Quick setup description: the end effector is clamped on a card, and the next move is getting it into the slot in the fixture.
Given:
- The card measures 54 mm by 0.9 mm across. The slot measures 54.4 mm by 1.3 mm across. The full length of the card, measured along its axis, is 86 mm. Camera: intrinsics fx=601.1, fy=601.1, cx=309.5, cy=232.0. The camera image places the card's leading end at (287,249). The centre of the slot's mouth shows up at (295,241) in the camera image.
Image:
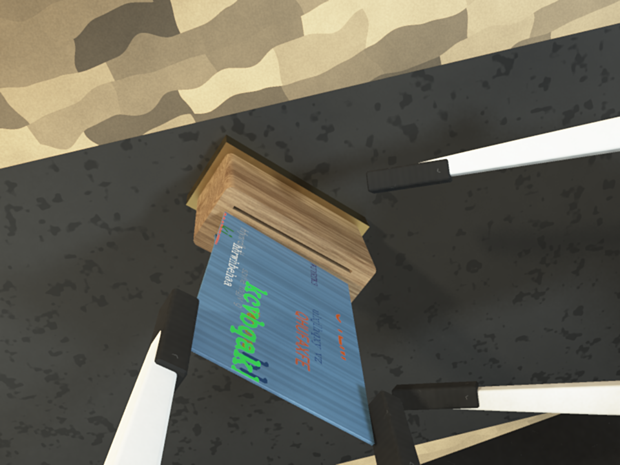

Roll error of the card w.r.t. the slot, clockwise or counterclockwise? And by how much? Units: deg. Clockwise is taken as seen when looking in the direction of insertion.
counterclockwise, 1°

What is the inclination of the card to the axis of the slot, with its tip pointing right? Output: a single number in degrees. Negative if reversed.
+5

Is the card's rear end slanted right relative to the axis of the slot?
no

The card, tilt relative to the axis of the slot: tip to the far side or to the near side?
far side

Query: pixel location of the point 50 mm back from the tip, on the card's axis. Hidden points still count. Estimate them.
(284,319)

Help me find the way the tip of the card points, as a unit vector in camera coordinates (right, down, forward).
[-0.02, -0.38, 0.92]

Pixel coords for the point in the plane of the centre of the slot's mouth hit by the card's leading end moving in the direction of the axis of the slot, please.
(286,241)
